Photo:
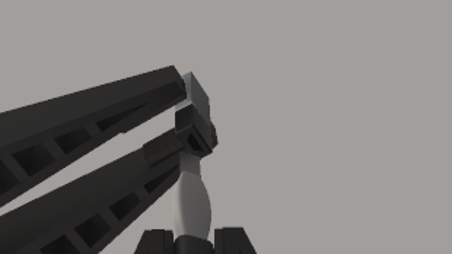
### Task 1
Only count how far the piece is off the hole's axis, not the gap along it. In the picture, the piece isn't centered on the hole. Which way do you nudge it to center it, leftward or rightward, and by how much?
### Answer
Rightward, 1 mm
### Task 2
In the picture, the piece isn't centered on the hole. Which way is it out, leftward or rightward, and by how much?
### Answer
Leftward, 1 mm
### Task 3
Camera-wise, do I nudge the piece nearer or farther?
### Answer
nearer
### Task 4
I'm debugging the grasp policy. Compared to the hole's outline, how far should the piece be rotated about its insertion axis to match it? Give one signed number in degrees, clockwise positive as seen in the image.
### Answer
39°
